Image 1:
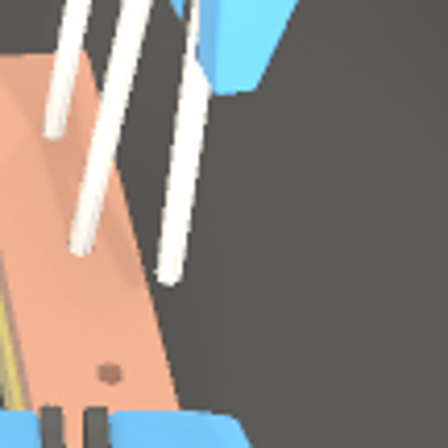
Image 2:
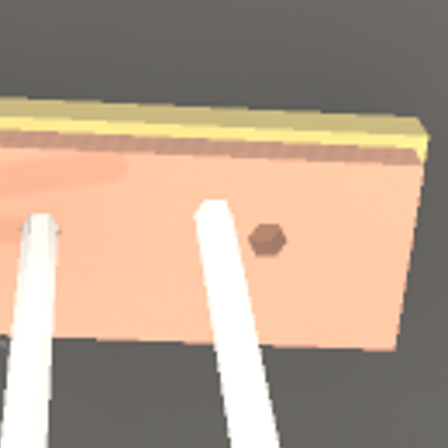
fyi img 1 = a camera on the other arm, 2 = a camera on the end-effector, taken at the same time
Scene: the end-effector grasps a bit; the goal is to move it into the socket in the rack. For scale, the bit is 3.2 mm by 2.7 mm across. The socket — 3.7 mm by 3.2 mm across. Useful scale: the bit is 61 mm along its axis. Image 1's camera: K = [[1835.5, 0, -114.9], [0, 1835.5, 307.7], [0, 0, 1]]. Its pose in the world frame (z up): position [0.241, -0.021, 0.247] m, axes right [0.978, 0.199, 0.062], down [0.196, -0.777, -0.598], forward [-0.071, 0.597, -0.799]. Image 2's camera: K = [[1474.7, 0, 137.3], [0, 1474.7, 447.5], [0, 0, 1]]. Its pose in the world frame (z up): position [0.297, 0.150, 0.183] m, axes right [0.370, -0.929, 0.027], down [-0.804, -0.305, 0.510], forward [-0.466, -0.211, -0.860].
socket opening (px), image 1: (109, 373)
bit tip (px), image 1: (168, 276)
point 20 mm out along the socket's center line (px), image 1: (137, 276)
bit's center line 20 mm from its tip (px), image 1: (182, 174)
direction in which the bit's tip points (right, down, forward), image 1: [0.04, 0.57, 0.82]
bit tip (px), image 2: (213, 213)
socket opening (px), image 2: (267, 240)
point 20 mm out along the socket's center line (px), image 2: (292, 338)
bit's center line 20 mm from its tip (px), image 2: (237, 346)
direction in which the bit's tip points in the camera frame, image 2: [-0.04, -0.60, 0.80]
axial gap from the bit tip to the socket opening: 11.3 mm
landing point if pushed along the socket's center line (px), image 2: (204, 166)
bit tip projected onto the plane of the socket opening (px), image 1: (151, 329)
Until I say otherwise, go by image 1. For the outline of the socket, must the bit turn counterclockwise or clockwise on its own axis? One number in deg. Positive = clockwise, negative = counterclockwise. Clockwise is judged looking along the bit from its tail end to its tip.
-1
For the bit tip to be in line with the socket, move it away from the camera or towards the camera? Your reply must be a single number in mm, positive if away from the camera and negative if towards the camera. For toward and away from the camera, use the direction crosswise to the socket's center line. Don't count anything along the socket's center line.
-8.6
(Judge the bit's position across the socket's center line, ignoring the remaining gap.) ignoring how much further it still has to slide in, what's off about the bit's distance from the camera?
it's too far
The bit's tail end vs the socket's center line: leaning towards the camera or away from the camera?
towards
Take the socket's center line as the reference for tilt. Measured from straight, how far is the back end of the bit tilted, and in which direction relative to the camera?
4°, toward the camera
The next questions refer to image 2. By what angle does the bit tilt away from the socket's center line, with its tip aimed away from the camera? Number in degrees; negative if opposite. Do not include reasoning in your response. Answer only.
-6
